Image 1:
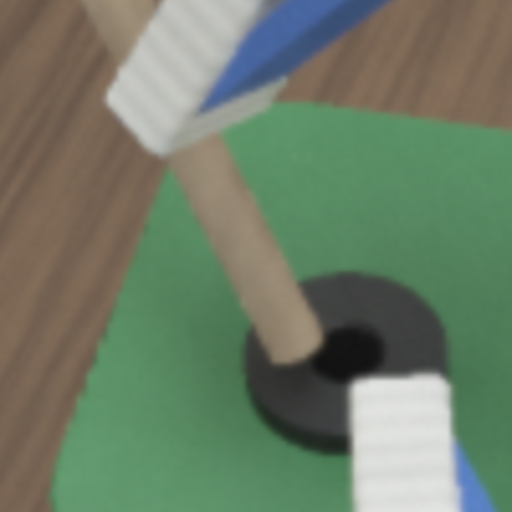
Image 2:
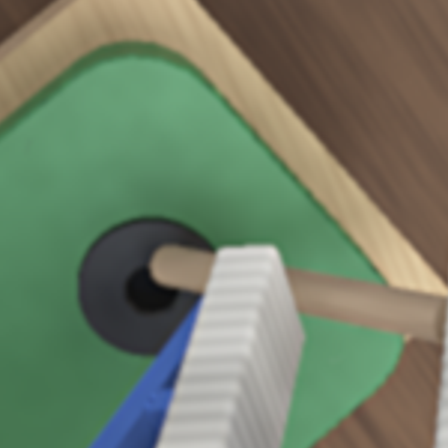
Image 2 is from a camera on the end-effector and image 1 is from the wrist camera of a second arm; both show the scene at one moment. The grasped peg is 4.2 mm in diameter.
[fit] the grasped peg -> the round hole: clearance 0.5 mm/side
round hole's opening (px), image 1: [345, 350]
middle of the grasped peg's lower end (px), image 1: [297, 347]
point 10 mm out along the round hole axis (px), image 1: [339, 262]
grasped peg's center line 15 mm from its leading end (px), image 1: [205, 171]
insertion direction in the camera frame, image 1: [0.04, 0.55, 0.84]
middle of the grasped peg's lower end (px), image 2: [168, 265]
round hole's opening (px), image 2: [153, 290]
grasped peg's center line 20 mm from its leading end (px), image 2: [291, 289]
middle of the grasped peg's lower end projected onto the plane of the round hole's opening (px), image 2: [168, 262]
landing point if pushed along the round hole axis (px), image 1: [298, 357]

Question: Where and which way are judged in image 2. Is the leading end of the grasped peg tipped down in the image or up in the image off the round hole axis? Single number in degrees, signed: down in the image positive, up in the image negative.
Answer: 2

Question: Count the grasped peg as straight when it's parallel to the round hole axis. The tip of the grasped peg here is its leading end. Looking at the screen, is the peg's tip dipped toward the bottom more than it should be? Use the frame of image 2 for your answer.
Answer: Yes

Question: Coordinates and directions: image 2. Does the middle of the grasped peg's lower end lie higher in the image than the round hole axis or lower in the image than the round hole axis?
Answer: higher

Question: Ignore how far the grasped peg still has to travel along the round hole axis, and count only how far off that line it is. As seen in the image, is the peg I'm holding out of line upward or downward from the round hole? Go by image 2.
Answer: upward

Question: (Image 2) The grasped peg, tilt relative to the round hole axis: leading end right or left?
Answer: left

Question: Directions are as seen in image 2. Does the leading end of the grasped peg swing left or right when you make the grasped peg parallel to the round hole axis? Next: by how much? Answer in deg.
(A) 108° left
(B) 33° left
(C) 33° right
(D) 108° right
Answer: C

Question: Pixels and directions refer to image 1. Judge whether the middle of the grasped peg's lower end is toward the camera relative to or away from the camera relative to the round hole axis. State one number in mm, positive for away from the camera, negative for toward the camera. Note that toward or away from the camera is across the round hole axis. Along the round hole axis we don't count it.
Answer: -0.3

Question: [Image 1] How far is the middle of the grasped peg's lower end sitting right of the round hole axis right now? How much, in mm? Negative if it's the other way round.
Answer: -3.5

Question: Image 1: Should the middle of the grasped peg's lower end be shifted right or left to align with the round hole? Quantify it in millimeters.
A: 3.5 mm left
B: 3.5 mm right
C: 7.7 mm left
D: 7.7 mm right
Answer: B

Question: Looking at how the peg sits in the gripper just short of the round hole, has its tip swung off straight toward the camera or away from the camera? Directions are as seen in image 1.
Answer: Its tip has swung 26° toward the camera.
